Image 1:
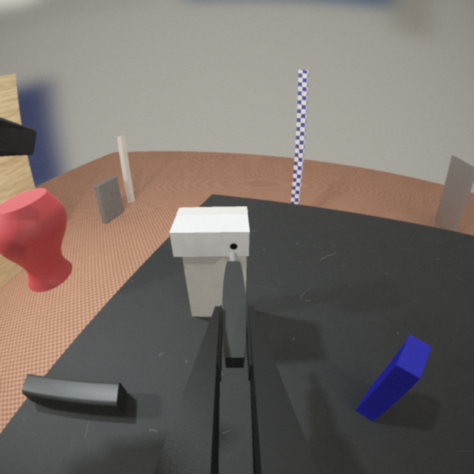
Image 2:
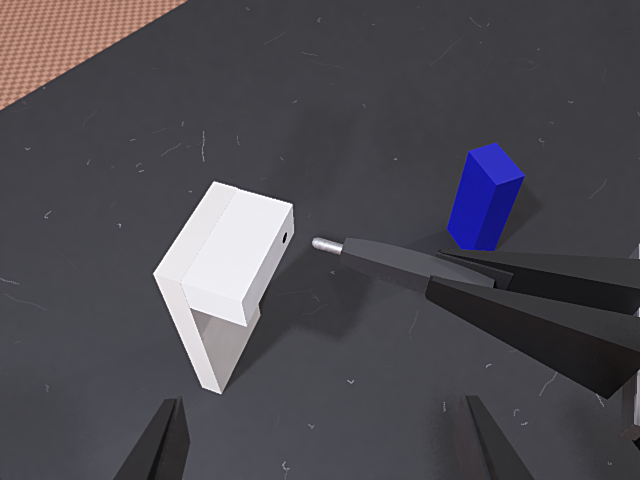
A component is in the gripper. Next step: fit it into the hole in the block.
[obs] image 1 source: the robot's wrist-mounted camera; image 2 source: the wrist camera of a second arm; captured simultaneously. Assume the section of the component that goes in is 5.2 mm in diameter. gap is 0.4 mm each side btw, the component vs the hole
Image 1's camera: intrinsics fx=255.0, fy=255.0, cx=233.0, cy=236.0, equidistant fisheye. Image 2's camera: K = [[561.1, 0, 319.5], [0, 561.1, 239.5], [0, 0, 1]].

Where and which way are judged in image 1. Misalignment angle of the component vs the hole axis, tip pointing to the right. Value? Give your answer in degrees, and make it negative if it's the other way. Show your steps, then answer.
Tip at [233, 253]
50 mm back along its center line: [234, 306]
If it were straight, that would be at [234, 306]
The difference has a component of 0.0 px to the left
At about 1.86 px/mm, that's 0.0 / 1.86 = 0.0 mm
Its rear end leans asin(0.0 / 50) = 0° that way
Answer: 0

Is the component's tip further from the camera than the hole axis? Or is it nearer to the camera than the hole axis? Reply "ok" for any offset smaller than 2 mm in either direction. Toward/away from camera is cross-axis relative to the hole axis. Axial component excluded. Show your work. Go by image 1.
Image 1: tip at [233, 253], hole at [233, 246]
Image 2: tip at [313, 241], hole at [284, 237]
Let g be the gap along the axis, d the offset away from image 1's camera, and s the offset to the right in image 1
s ≈ -0.2 mm
In image 1 it looks 4.9 mm out along the axis: 0.55 g + 0.83 d = 4.9
In image 2 it looks 13.7 mm out along the axis: 0.96 g + 0.22 d + 0.15 s = 13.7
Solving: g = 15.3 mm, d = -4.2 mm
Answer: nearer

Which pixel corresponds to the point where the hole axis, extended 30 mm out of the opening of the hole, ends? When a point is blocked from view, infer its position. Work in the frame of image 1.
[234, 271]

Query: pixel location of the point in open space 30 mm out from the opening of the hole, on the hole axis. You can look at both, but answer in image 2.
[342, 254]

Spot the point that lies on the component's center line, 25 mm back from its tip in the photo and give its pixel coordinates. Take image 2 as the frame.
[362, 255]

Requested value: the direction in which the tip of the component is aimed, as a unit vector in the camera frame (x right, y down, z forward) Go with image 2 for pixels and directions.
[-0.94, -0.27, 0.21]

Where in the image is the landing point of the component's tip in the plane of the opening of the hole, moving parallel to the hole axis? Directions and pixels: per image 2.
[284, 233]

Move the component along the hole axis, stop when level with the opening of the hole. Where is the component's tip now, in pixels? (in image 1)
[233, 241]

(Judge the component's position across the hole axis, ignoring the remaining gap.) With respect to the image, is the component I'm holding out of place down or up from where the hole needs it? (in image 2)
up
